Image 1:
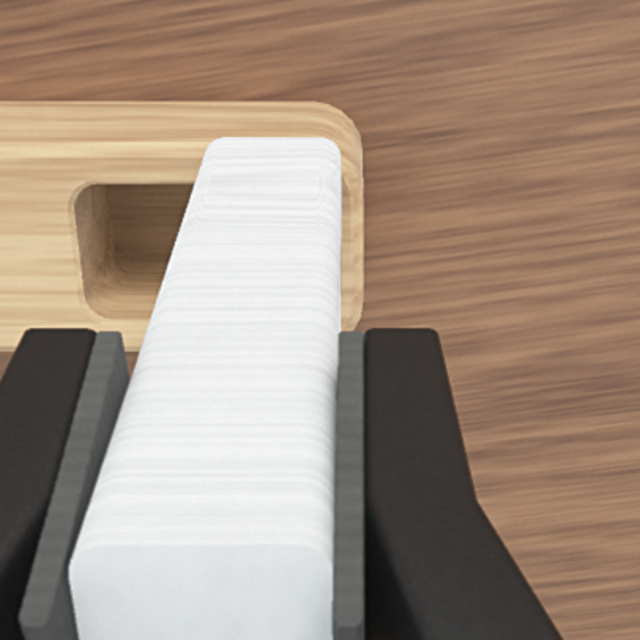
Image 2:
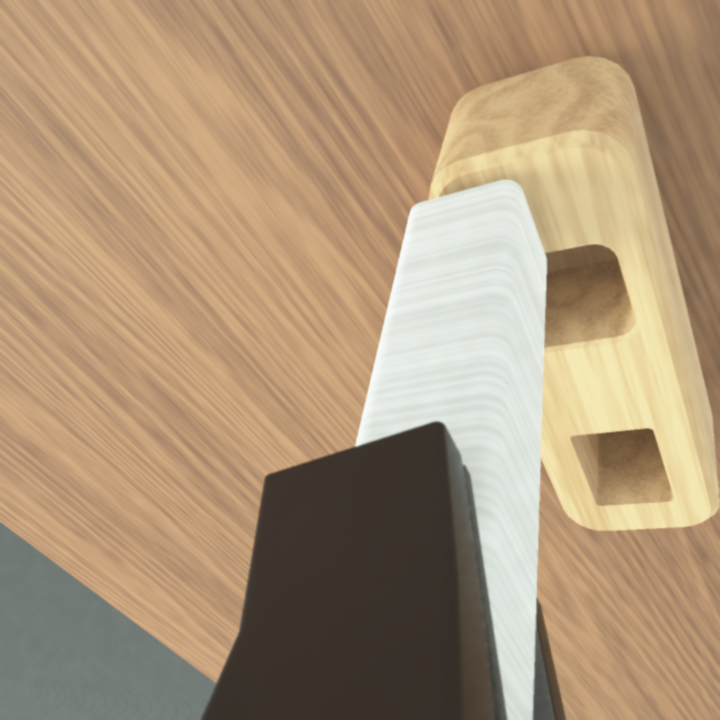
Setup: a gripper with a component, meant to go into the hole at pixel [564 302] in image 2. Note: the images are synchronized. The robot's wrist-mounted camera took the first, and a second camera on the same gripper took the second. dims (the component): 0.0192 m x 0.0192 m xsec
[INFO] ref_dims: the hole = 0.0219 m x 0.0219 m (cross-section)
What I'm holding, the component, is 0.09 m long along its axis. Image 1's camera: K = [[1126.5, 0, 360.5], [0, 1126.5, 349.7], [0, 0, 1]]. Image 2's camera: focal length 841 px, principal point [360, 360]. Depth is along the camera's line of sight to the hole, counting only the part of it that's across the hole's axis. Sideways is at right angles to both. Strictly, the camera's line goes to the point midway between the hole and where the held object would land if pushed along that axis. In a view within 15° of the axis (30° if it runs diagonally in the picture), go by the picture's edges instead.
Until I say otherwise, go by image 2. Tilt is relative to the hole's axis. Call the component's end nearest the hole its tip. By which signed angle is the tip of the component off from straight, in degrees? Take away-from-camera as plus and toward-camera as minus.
+2°
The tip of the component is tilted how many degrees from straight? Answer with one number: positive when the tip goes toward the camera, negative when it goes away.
-2°
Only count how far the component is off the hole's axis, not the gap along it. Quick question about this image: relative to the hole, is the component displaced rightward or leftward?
It's displaced leftward.
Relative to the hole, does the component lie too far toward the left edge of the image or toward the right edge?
It lies too far toward the left edge.
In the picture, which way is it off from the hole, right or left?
left
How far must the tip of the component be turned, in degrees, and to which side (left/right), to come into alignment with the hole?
3 degrees, right
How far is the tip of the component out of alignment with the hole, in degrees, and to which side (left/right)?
3 degrees, left
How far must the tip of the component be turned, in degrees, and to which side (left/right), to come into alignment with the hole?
3 degrees, right
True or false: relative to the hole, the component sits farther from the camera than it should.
False
